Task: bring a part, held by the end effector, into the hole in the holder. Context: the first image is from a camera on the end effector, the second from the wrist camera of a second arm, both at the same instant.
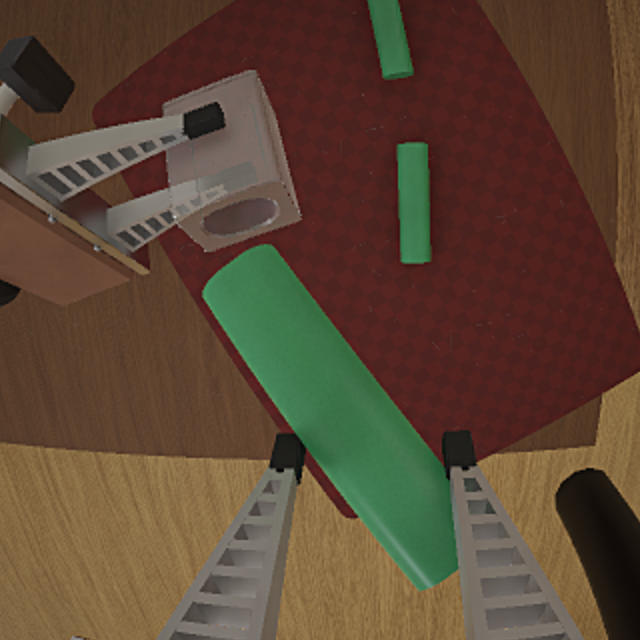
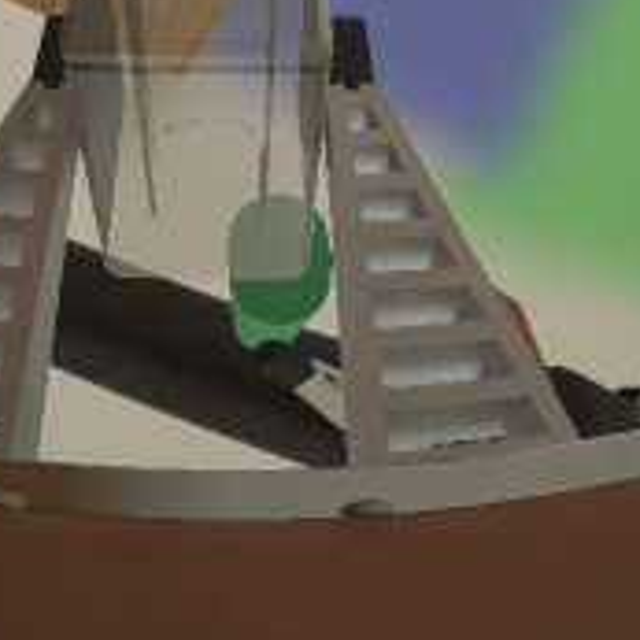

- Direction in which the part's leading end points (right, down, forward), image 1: [-0.61, -0.77, 0.20]
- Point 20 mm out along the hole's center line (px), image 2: [211, 237]
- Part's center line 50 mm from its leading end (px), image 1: [330, 399]
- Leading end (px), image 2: [279, 258]
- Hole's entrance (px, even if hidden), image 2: [208, 181]
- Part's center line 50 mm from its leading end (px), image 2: [271, 287]
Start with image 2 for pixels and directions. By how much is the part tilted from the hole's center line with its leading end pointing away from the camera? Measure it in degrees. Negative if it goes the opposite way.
-21
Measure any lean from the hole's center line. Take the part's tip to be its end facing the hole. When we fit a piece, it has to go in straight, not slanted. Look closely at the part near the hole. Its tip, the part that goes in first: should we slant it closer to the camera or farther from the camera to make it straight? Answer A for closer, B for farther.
B
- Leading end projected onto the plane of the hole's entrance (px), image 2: [284, 183]
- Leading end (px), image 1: [239, 274]
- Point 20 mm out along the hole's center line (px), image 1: [250, 266]
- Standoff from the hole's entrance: 27.8 mm
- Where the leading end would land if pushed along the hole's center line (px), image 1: [226, 203]
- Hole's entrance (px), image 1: [240, 219]
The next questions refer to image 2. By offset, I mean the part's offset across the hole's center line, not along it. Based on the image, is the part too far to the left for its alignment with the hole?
No
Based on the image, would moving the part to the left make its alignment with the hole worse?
No
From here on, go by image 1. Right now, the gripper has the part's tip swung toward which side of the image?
Left
